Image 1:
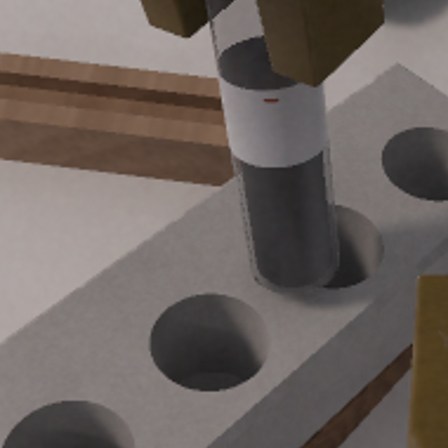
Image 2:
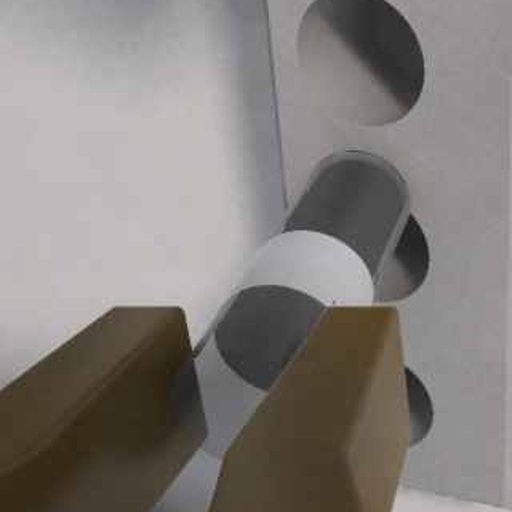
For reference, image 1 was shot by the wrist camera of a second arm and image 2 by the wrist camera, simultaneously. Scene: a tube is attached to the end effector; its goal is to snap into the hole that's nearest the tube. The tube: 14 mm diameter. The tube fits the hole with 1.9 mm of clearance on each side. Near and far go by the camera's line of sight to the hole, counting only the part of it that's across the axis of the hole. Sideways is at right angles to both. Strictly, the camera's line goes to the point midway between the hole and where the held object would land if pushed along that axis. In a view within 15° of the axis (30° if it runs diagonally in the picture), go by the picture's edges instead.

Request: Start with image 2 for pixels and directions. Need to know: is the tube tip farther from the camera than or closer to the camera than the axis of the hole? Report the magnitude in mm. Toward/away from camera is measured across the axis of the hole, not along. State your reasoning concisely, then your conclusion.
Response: Image 2: tip at [360, 195], hole at [370, 246]
Image 1: tip at [295, 268], hole at [329, 245]
Let g be the gap along the axis, d the offset away from image 2's camera, and s the offset downward in image 2
s ≈ -6.1 mm
In image 2 it looks -3.9 mm out along the axis: 0.6 g + 0.8 d + 0.03 s = -3.9
In image 1 it looks -4.9 mm across the axis (right is positive): 0.99 d - 0.14 s = -4.9
Solving: g = 1.6 mm, d = -5.8 mm
=> 5.8 mm closer
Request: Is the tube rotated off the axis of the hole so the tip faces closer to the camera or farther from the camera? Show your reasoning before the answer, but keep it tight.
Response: Tip at [360, 195]
30 mm back along its center line: [300, 307]
If it were straight, that would be at [239, 292]
The difference has a component of 28.0 px closer to the camera
At about 6.76 px/mm, that's 28.0 / 6.76 = 4.1 mm
Its back end leans asin(4.1 / 30) = 8° that way, so its tip points farther from the camera
=> farther
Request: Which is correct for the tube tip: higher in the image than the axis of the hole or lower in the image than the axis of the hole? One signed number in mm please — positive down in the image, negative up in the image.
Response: -6.1
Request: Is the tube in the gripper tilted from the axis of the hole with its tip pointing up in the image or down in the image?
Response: up
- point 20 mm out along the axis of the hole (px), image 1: [339, 160]
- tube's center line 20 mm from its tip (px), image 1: [282, 165]
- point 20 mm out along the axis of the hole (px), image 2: [299, 310]
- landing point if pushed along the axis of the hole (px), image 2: [366, 191]
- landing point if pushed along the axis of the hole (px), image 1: [295, 274]
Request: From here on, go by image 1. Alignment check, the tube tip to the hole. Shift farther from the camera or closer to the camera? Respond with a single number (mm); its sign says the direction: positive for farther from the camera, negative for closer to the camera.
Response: +6.8
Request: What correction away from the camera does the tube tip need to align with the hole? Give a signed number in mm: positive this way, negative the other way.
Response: +6.8
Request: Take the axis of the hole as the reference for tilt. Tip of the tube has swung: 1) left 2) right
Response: 2
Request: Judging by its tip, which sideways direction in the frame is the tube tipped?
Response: Right
